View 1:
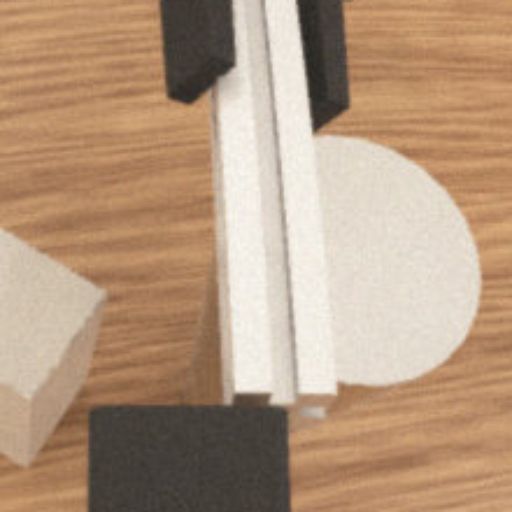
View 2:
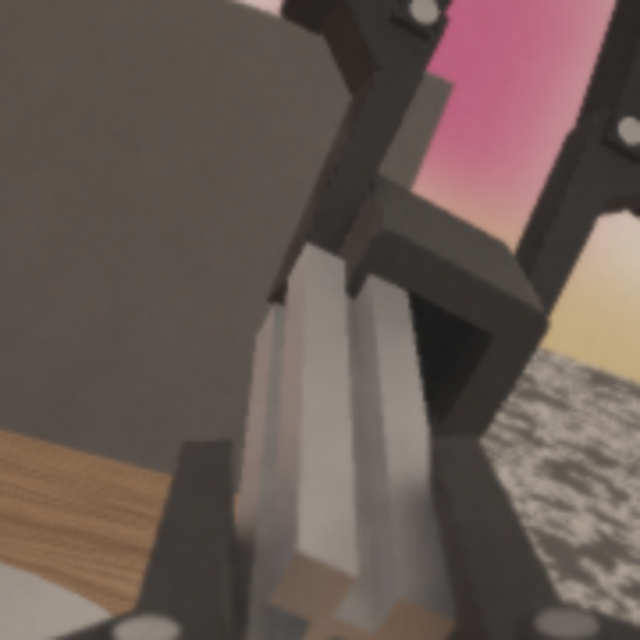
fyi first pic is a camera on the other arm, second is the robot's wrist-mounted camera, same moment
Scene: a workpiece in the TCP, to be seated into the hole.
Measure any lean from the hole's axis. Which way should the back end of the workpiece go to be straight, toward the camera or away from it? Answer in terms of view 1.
Toward the camera, by 3°.

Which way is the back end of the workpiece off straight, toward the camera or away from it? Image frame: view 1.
Away from the camera, by 3°.

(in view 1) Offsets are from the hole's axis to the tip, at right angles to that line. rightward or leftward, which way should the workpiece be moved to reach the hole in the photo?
leftward
